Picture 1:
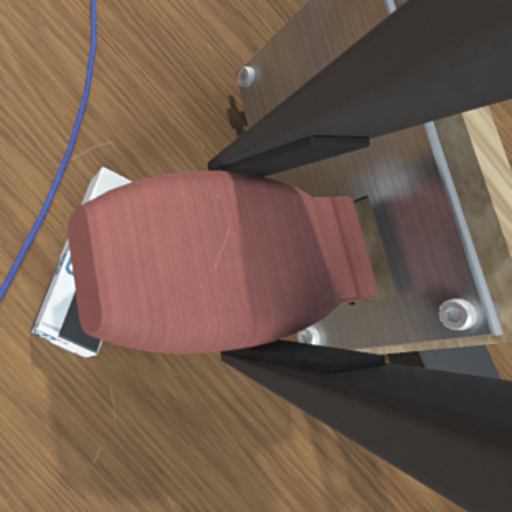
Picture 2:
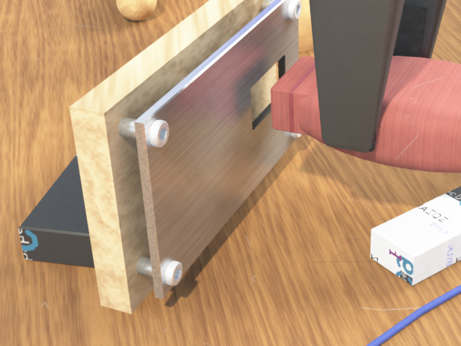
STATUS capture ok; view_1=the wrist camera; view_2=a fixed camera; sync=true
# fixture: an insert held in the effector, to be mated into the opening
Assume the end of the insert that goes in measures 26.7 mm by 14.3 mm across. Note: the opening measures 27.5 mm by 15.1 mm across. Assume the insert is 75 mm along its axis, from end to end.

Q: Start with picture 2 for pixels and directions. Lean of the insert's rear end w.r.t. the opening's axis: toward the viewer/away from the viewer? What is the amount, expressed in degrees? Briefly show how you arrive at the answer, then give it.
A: Leading end at (286, 91)
50 mm back along its center line: (441, 115)
If it were straight, that would be at (440, 115)
The difference has a component of 0.0 px away from the viewer
At about 0.68 px/mm, that's 0.0 / 0.68 = 0.0 mm
Its rear end leans asin(0.0 / 50) = 0° that way
Final answer: 0 degrees
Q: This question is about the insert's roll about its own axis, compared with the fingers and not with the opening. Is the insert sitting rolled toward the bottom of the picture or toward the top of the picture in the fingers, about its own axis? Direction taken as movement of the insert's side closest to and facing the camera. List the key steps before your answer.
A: Across its leading end, its midline runs from (286, 72) to (287, 110)
Square in the fingers, that would run from (288, 70) to (285, 111)
So it's rolled about 13° toward the bottom of the picture
Final answer: down
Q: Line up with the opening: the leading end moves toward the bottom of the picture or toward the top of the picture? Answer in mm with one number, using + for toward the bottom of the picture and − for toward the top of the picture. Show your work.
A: Leading end at (286, 91), opening at (269, 91)
Gap along the axis ≈ 6.2 mm
Pushed straight in, it lands at (269, 88)
Its miss has a component of 3.3 px toward the top of the picture
Scale that way ≈ 3.1 px/mm
Offset = 3.3 / 3.1 = 1.1 mm
Final answer: +1.1
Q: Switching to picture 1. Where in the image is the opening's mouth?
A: (357, 251)
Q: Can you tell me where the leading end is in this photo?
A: (343, 252)
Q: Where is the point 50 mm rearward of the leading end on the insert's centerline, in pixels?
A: (181, 263)
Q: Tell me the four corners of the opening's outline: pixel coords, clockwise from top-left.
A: (323, 213), (368, 194), (397, 295), (347, 305)
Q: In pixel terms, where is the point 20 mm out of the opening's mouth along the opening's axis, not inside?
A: (299, 255)
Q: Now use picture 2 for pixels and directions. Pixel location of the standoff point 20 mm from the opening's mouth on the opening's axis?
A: (327, 101)
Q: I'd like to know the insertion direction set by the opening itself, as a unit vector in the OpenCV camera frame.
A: [-0.90, -0.18, 0.40]
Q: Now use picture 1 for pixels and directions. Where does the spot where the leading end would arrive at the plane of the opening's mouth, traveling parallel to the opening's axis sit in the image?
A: (361, 251)
